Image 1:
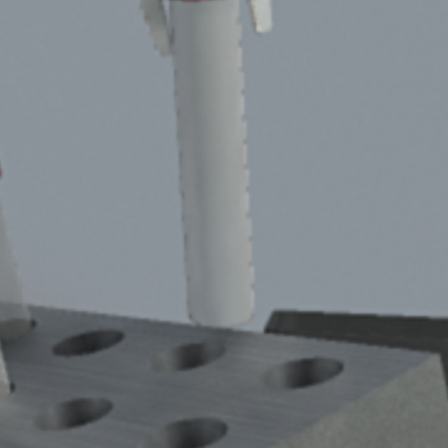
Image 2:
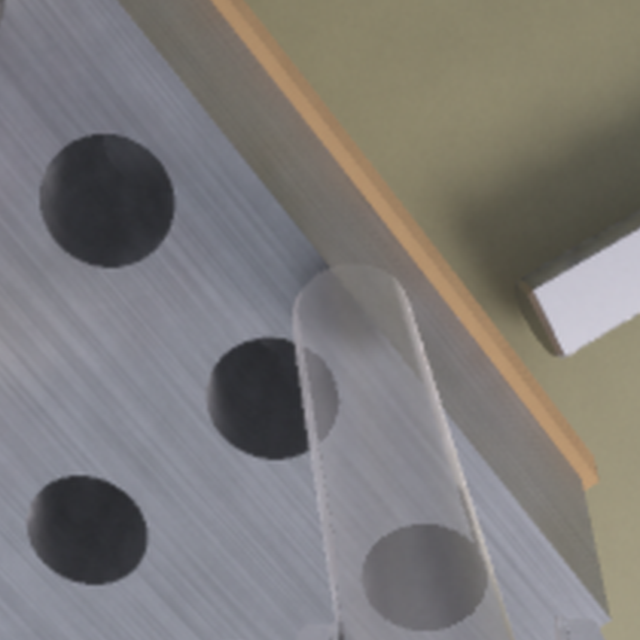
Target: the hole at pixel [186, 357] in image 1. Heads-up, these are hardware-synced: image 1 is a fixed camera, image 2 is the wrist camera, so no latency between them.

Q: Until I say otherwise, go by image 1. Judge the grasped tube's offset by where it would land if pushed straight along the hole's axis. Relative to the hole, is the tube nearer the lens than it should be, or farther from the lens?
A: Farther

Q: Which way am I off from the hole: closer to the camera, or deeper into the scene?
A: Deeper into the scene.

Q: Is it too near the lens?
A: No

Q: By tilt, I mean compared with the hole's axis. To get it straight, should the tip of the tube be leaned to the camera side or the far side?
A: Lean it 5° to the camera side.

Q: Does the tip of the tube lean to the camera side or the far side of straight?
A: It leans to the far side, by 5°.

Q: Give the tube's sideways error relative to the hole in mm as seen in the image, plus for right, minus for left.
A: +11 mm

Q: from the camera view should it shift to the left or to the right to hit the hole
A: to the left

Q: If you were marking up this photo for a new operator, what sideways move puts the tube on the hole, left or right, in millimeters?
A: Left, 11 mm

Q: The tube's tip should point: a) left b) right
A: b

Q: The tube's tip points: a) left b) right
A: a
